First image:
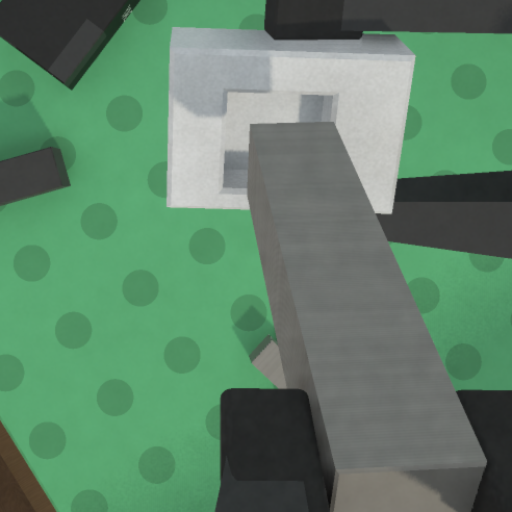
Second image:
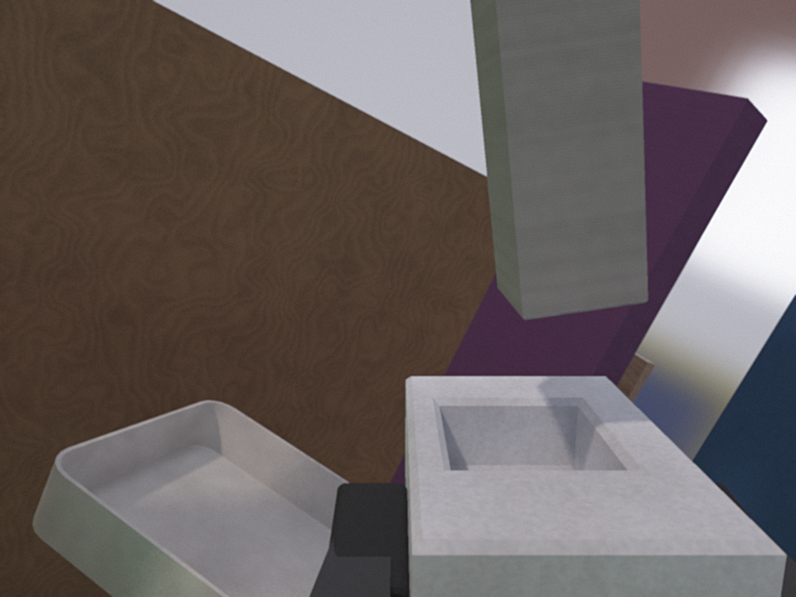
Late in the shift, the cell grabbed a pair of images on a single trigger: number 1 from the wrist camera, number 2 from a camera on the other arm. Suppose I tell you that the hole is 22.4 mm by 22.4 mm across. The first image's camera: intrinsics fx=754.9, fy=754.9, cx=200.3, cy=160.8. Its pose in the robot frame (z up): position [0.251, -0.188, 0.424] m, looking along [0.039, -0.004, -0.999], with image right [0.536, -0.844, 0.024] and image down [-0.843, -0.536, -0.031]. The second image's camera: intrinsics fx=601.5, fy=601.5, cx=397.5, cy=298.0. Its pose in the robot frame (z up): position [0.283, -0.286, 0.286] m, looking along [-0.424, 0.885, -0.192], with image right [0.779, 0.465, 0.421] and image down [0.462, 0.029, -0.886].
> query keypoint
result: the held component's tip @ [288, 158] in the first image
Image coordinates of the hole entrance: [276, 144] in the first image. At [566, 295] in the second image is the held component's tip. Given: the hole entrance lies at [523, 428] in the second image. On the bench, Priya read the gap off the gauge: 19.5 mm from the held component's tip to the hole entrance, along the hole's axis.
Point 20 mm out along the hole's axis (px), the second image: [529, 291]
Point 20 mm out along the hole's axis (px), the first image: [287, 183]
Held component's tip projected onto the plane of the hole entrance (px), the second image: [558, 428]
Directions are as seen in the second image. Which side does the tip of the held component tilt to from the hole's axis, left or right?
Right
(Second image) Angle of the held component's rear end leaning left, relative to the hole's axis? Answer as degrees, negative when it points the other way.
6.7
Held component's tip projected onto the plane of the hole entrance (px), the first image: [278, 122]
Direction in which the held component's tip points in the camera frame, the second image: [0.14, 0.95, 0.27]
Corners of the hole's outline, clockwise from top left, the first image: [227, 93], [333, 96], [323, 192], [222, 189]
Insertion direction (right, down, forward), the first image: [0.00, -0.39, 0.92]
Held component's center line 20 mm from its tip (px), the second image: [556, 146]
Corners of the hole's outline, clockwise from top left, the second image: [439, 399], [578, 399], [631, 466], [451, 466]
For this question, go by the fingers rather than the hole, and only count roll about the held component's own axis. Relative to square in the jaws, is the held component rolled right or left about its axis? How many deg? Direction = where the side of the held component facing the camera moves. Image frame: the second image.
Left, 0.4°
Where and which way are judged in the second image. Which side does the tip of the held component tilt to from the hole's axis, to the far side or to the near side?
Far side
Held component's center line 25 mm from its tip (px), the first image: [313, 236]
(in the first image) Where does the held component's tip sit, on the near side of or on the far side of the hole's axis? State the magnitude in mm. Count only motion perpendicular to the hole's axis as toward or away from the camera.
Near side, 4.8 mm
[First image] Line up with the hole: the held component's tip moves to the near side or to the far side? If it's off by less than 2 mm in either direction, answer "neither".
Far side
